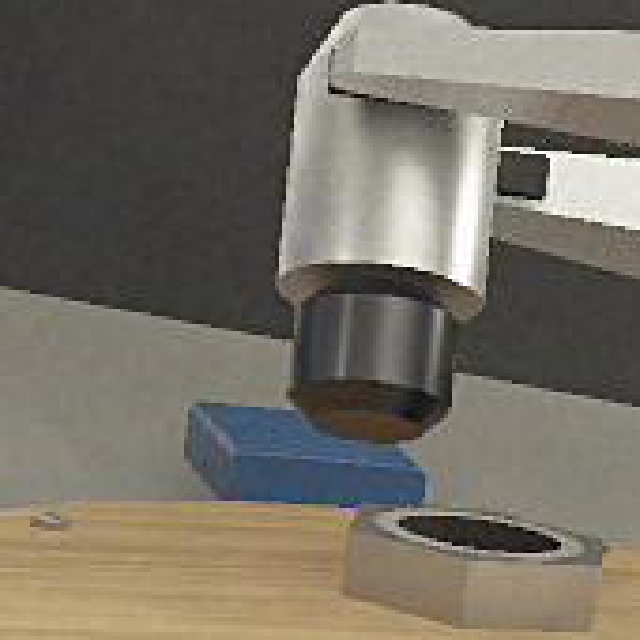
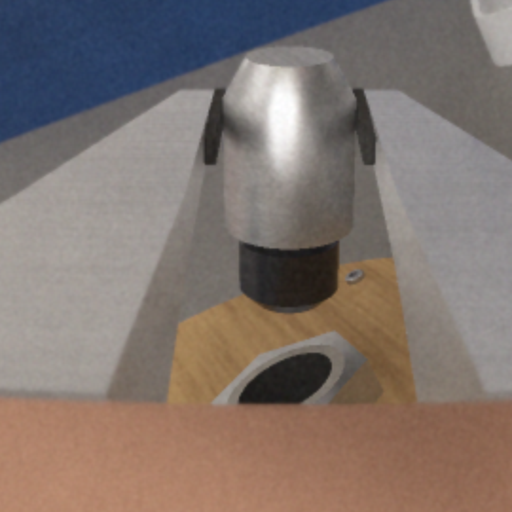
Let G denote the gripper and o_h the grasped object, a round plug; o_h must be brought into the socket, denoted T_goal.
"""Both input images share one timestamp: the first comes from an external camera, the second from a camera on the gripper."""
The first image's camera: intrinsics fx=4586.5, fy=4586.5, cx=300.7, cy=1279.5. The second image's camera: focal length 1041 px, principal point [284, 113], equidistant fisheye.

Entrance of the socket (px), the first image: [478, 534]
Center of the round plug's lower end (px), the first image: [365, 427]
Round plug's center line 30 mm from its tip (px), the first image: [395, 145]
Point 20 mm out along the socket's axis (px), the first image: [507, 339]
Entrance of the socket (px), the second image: [284, 384]
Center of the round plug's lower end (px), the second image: [289, 297]
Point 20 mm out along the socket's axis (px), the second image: [231, 285]
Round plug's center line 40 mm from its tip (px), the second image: [289, 71]
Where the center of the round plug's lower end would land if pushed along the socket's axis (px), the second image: [309, 337]
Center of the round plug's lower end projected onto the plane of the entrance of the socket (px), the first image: [354, 510]

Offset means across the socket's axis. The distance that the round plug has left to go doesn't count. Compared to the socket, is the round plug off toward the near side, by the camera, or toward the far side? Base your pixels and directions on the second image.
Toward the far side, 11.2 mm.

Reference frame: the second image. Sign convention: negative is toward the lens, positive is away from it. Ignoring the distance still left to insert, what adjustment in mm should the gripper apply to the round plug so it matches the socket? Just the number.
-11.2

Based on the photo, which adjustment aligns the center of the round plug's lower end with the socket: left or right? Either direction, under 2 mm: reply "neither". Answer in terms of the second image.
Left

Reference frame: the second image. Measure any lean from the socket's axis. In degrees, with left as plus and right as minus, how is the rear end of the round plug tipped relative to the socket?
-24°

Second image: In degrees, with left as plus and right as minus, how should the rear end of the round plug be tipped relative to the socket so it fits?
+24°

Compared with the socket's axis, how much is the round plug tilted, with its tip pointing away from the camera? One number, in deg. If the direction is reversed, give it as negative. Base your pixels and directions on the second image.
7

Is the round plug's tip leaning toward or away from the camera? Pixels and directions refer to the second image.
It's leaning away from the camera.

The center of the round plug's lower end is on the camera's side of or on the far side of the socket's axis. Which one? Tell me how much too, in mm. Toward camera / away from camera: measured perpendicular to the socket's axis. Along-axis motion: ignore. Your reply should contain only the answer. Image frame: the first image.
Far side, 3.2 mm
